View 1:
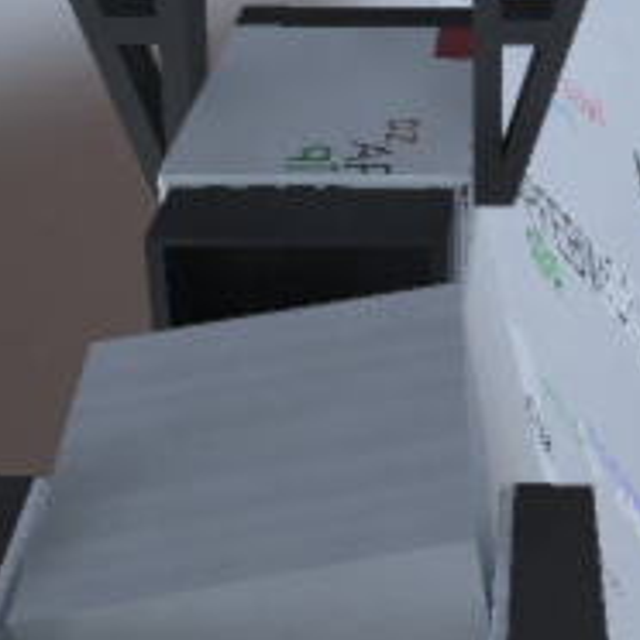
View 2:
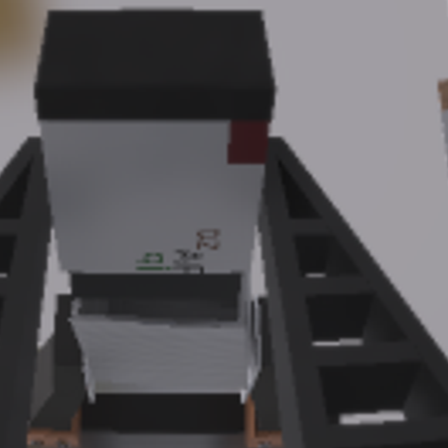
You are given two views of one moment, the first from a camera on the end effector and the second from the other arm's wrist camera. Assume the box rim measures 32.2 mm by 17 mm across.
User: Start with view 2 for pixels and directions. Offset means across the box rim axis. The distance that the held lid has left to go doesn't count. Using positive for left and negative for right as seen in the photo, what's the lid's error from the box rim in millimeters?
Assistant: -1.3 mm
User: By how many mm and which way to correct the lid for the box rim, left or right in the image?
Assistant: 1.3 mm left
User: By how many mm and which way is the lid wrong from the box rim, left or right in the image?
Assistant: 1.3 mm right
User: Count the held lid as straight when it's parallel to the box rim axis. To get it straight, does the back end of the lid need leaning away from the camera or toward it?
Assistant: Toward the camera
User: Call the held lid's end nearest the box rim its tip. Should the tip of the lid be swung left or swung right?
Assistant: It should be swung right.
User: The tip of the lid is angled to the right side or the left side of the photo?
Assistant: It is angled to the left side.
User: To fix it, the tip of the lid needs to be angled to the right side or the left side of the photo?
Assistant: It needs to be angled to the right side.
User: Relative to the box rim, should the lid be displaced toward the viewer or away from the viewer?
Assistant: Toward the viewer
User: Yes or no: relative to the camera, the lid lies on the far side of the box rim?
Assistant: Yes
